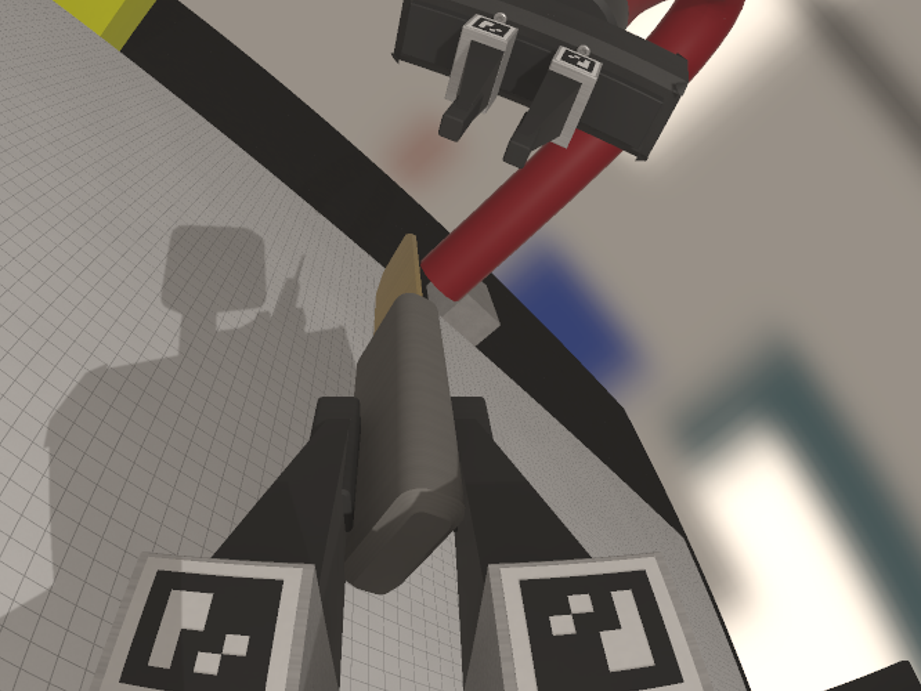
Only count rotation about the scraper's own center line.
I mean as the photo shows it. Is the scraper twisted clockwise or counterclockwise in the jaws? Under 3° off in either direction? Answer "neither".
clockwise
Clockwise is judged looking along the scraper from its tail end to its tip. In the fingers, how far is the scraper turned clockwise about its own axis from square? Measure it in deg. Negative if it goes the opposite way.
+29
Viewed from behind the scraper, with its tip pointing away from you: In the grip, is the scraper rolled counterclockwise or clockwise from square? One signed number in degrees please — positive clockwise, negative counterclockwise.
+29
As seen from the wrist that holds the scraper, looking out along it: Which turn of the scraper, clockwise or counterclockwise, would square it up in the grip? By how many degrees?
counterclockwise, 29°
